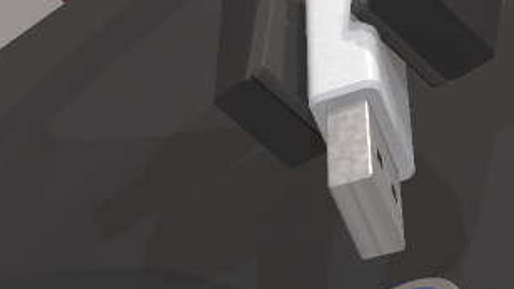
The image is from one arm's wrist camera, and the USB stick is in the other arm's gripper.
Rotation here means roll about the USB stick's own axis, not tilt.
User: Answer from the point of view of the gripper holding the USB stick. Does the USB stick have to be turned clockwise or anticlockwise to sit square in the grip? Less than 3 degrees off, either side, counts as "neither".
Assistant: Clockwise
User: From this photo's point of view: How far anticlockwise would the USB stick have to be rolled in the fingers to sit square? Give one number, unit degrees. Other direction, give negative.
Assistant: 22
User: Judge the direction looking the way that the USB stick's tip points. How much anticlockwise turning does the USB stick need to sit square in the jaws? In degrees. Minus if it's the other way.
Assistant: -22
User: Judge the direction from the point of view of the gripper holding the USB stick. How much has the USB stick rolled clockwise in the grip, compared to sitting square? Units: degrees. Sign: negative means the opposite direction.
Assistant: -22
